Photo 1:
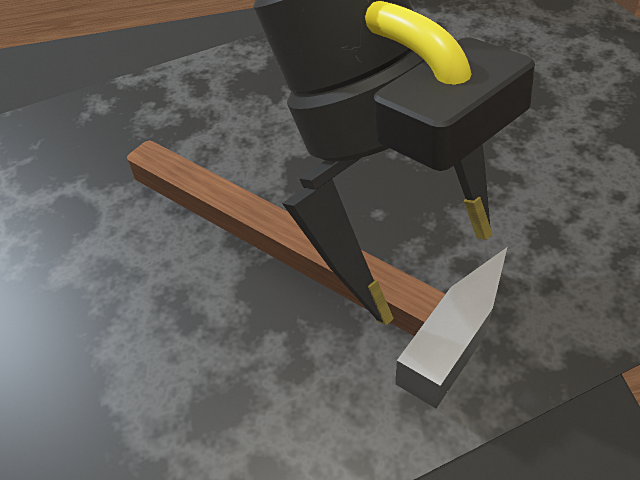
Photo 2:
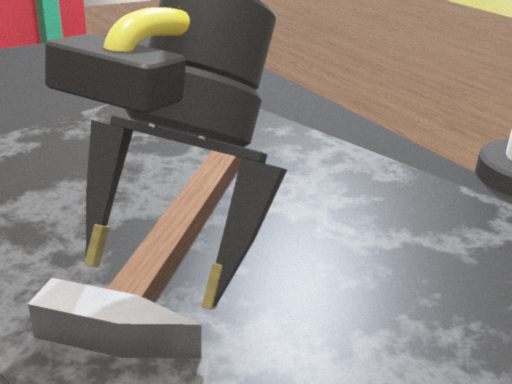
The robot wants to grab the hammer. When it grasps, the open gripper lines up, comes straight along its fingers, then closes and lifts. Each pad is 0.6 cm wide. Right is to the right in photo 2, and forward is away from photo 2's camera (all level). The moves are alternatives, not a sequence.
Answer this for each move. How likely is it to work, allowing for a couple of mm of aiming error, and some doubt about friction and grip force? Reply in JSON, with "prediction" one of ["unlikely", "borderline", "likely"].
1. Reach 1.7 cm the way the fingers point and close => {"prediction": "likely"}
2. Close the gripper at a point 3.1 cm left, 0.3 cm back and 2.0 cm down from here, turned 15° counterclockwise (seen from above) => {"prediction": "likely"}
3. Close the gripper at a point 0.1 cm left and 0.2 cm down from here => {"prediction": "unlikely"}
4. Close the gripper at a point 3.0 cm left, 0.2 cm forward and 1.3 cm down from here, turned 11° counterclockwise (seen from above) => {"prediction": "likely"}
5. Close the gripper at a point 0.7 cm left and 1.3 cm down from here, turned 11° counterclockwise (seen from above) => {"prediction": "likely"}
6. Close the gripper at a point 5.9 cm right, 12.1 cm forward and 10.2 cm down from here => {"prediction": "unlikely"}
